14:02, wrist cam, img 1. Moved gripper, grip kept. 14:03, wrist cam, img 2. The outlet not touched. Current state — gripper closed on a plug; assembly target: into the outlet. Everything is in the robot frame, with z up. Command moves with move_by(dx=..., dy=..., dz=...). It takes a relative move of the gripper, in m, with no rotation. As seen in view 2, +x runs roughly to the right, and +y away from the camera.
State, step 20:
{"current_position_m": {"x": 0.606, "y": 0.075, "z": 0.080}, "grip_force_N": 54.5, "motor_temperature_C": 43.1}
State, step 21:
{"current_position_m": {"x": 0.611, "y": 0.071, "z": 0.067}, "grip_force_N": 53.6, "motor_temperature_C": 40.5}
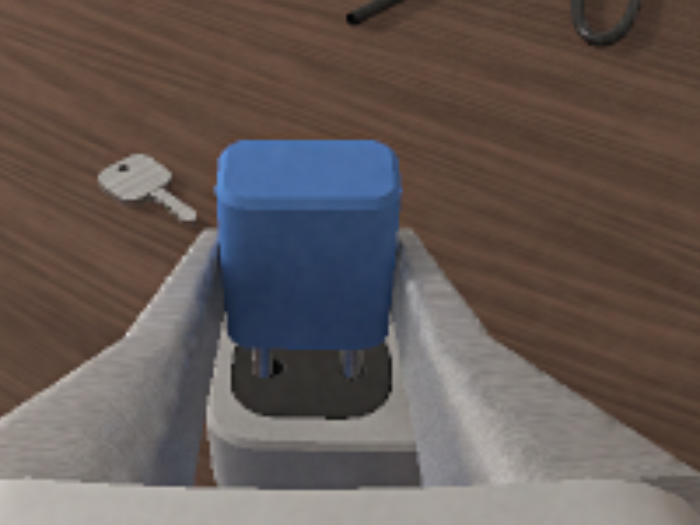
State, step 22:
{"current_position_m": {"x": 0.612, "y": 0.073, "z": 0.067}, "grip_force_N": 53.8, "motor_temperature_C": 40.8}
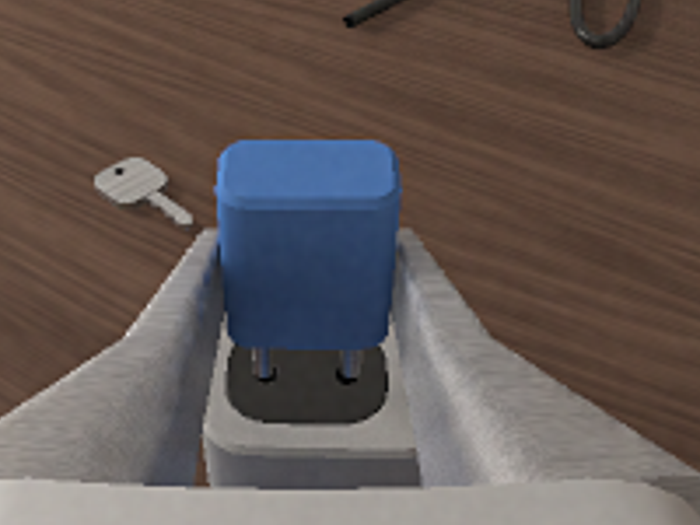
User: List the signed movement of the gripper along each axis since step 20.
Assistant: {"x": 0.006, "y": -0.002, "z": -0.013}
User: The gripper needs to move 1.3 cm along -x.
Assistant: move_by(dx=-0.013, dy=0.000, dz=0.000)
